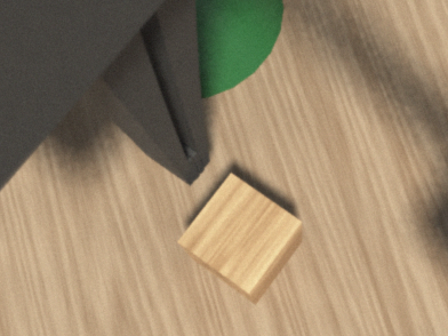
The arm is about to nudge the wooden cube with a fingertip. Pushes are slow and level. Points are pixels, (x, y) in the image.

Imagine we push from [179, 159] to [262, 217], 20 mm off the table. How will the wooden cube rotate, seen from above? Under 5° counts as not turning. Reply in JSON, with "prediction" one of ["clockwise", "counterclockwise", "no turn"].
{"prediction": "clockwise"}
